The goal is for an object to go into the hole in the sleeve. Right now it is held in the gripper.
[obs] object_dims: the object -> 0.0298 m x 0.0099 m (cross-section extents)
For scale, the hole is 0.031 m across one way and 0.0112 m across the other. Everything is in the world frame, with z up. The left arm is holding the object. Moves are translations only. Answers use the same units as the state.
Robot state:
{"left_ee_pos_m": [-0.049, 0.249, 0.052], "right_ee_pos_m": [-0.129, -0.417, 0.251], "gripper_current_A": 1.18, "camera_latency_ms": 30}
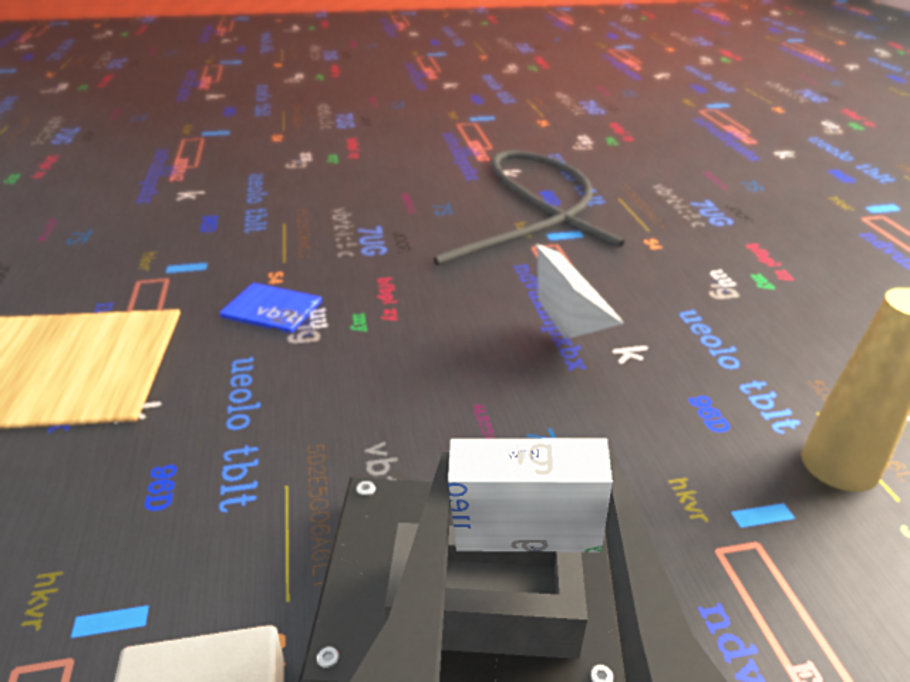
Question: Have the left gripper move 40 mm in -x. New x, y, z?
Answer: [-0.089, 0.249, 0.052]
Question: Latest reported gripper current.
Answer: 1.18 A
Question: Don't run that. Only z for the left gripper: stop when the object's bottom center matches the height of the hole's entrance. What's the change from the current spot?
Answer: [0.000, 0.000, -0.011]
